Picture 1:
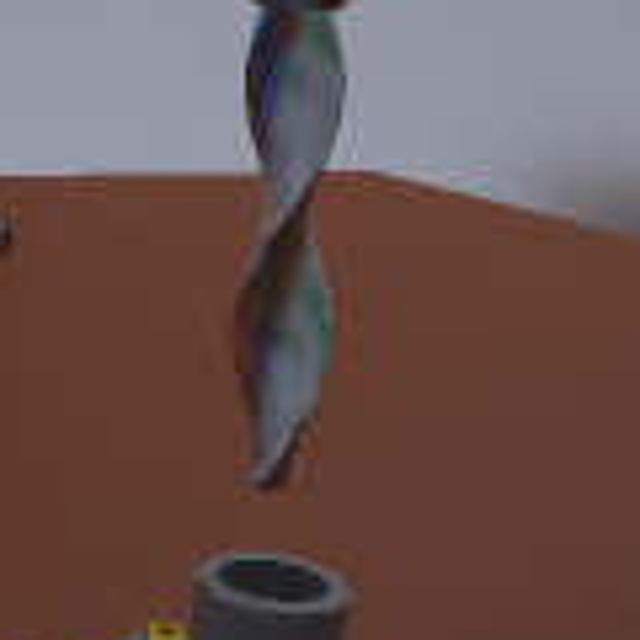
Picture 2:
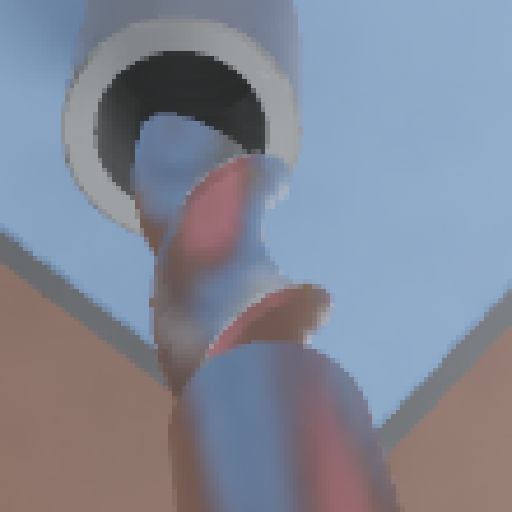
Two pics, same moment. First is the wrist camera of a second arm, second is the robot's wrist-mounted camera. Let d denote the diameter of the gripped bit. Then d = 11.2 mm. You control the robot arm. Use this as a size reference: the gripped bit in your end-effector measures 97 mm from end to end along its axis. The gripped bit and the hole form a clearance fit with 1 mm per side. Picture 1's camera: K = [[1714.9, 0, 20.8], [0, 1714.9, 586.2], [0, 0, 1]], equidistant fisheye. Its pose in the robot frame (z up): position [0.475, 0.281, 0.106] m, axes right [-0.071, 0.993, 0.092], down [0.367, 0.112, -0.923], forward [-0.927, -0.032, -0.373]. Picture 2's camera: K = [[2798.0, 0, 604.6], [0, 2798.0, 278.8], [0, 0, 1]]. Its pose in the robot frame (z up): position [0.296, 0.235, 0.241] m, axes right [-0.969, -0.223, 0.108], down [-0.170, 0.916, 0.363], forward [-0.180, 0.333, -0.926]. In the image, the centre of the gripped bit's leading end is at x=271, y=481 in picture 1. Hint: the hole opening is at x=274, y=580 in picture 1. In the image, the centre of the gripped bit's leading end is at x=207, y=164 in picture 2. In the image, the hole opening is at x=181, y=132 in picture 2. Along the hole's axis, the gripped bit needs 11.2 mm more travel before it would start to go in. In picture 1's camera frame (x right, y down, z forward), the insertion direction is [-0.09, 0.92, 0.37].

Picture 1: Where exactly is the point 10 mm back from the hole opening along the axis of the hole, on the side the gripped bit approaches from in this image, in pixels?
x=286, y=498
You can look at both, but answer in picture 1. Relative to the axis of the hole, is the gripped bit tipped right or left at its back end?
Left
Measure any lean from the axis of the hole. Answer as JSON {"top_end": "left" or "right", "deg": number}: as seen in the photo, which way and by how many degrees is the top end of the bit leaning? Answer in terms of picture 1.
{"top_end": "left", "deg": 4}
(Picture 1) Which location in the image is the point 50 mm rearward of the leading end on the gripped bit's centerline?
x=297, y=38
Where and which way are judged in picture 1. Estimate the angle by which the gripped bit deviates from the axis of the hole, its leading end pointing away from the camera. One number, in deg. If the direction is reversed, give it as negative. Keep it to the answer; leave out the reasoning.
-4
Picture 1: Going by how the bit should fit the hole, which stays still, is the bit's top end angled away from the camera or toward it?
The top end is angled 4 degrees away from the camera.
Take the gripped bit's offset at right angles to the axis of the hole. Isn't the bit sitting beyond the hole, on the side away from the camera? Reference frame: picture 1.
Yes
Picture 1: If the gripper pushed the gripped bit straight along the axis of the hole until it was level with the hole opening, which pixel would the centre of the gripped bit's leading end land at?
x=258, y=572
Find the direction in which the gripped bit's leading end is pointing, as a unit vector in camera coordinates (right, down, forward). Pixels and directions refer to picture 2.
[-0.19, -0.31, 0.93]
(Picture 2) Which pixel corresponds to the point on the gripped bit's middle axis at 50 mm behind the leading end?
x=264, y=409
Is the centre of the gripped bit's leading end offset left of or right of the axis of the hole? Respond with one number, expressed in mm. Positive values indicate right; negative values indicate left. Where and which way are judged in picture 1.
-1.9
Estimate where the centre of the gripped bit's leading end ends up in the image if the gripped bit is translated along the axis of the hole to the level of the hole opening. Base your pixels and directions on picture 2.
x=211, y=116
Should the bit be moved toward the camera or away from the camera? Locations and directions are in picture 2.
away from the camera
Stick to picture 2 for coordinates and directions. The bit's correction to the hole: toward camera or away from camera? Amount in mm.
Away from camera, 1.5 mm.
